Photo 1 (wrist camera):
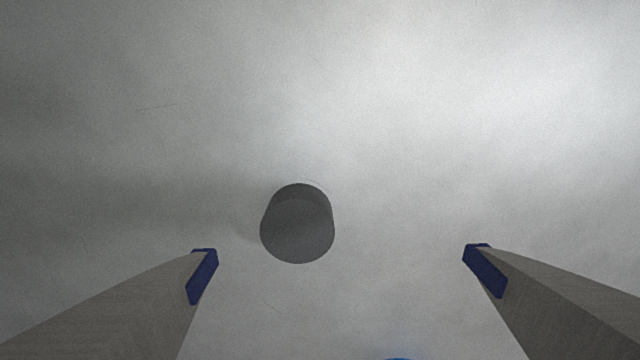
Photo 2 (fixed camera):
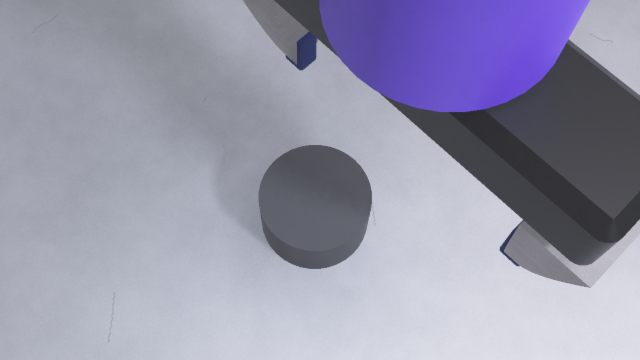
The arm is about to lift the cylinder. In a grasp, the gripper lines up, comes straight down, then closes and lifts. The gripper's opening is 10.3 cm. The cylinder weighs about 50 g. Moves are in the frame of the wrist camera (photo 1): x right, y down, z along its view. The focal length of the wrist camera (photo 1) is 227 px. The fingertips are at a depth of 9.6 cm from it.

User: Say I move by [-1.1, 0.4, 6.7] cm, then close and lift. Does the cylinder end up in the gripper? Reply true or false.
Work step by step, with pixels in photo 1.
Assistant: Open fingertips: [245, 229] and [388, 227]
Their height above the table: 1.7 cm
Way in: clear.
The fingers overlap it by 1.1 cm from their tips.
Width at the pads: 5.0 cm
Once gripped, the pads press on it head-on.
Weight: about 50 g
Center of mass: [298, 222], 0.3 cm horizontally from the middle of where it's gripped
The pads can hold that.
Answer: true
